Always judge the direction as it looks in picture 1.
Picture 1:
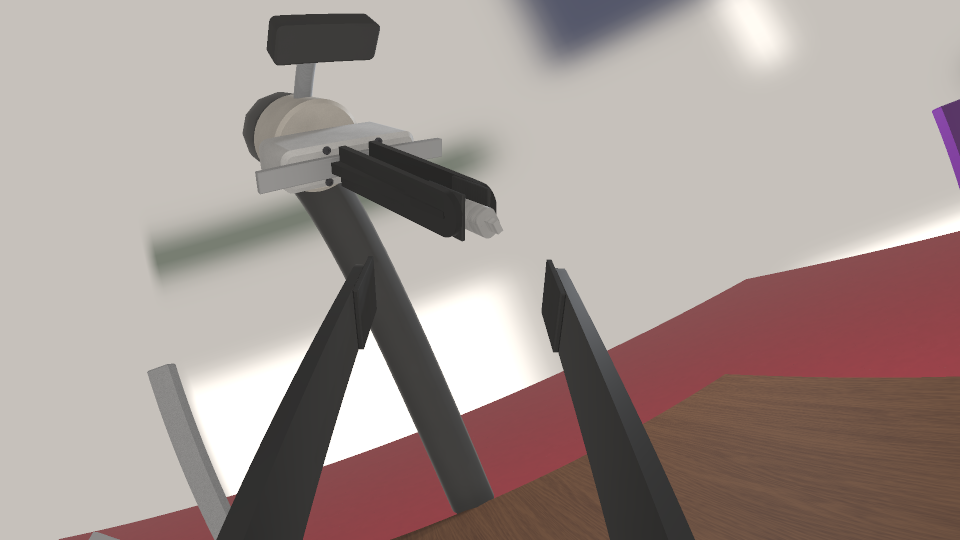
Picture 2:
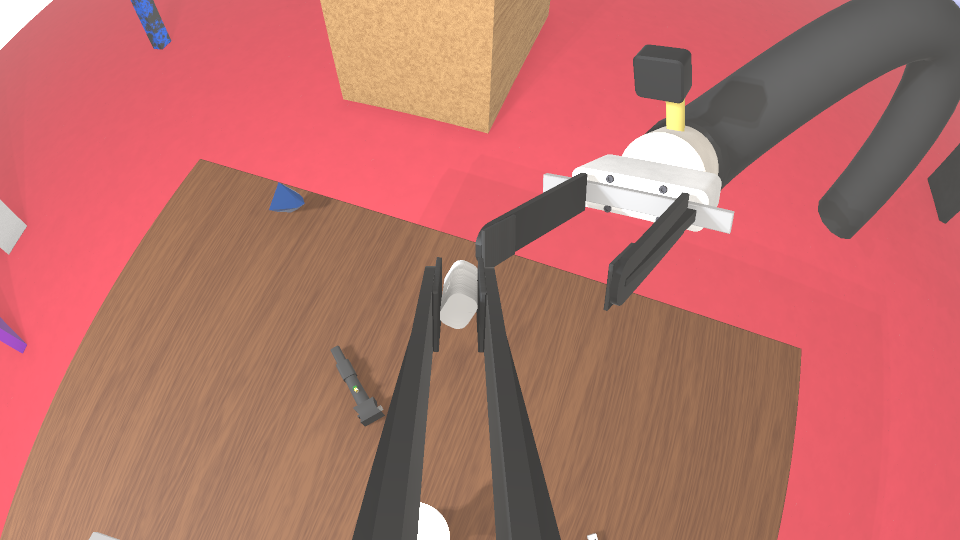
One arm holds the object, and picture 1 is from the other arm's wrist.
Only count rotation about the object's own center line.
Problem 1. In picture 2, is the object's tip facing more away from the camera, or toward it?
Away
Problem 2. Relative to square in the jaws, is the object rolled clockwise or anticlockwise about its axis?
Anticlockwise
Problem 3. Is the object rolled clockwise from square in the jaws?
No
